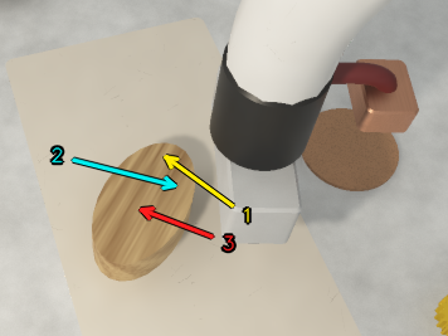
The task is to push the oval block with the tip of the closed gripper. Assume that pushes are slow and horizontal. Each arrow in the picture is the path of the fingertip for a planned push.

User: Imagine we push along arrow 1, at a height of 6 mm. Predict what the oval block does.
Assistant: It slides, and turns counterclockwise by about 30° (seen from above).
